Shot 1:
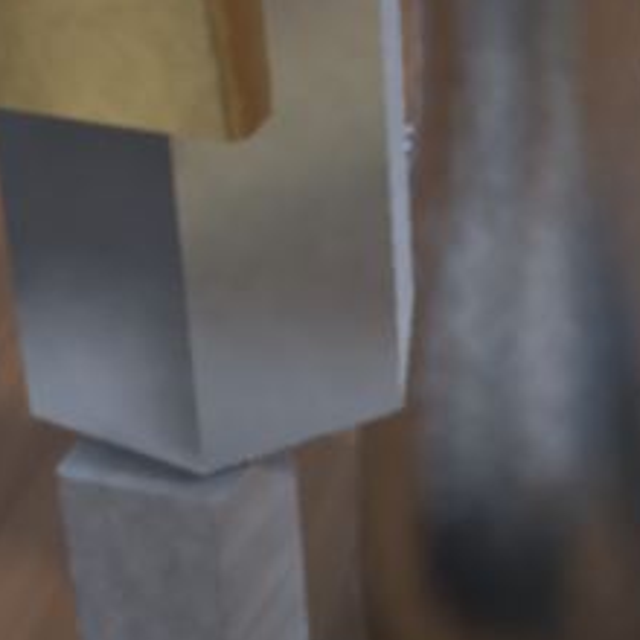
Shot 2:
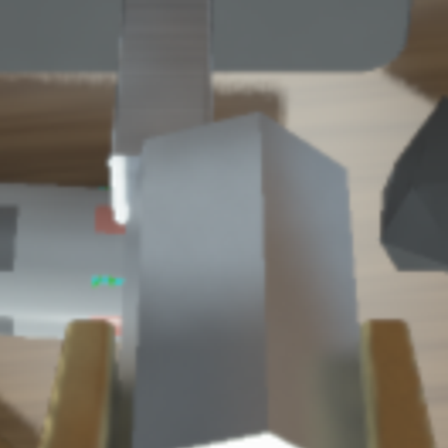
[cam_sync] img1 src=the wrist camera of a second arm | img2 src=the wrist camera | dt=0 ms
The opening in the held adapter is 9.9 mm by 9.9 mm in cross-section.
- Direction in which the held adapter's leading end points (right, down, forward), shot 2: [-0.01, -0.74, 0.68]
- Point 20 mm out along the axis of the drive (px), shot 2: (154, 350)
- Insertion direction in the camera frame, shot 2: [0.00, -0.74, 0.67]
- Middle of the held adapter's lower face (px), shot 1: (230, 357)
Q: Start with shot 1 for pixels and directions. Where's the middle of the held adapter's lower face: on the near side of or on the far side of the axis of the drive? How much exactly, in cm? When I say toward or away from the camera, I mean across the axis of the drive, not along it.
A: 0.6 cm to the far side
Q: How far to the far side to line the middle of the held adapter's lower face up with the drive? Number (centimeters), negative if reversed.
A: -0.6
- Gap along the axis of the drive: 0.0 cm
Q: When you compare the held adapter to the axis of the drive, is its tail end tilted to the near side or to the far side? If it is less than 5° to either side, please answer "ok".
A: ok
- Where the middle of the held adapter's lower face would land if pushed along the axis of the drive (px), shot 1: (231, 364)
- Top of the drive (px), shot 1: (176, 437)
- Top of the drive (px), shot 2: (161, 189)
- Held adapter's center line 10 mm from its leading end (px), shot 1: (216, 202)
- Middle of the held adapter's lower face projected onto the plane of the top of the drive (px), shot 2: (234, 188)
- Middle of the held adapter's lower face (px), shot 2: (234, 192)
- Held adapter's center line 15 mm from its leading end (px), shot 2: (236, 310)
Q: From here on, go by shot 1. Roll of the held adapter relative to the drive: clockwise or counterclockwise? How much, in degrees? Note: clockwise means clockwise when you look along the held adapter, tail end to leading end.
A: 18° counterclockwise
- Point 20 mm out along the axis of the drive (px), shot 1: (140, 106)
